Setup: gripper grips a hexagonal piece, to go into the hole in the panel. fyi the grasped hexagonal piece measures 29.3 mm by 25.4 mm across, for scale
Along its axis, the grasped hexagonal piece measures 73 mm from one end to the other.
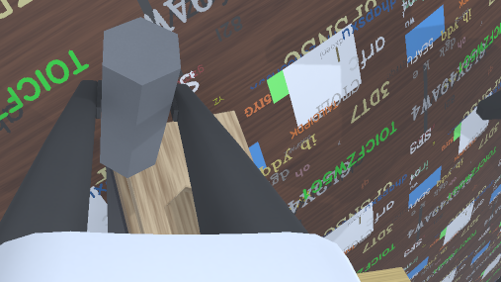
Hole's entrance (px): (195, 215)
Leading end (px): (127, 149)
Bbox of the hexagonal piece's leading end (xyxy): [100, 123, 155, 176]
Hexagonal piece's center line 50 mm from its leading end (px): (136, 88)
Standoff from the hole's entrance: 10.7 mm
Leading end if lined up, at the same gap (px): (202, 209)
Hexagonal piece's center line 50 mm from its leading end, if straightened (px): (149, 96)
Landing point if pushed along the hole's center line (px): (124, 157)

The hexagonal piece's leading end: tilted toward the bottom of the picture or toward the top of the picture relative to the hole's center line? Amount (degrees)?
Down, 4.0 deg

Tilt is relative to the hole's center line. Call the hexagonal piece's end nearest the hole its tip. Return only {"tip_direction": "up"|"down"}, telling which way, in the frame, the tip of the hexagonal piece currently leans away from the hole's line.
{"tip_direction": "down"}

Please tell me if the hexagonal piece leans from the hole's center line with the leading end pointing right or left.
Right

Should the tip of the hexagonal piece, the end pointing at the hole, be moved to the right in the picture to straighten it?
No

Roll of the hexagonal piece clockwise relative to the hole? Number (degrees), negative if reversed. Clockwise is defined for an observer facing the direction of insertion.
15.4

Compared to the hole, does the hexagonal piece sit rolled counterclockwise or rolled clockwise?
Clockwise

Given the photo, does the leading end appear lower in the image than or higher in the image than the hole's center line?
Higher
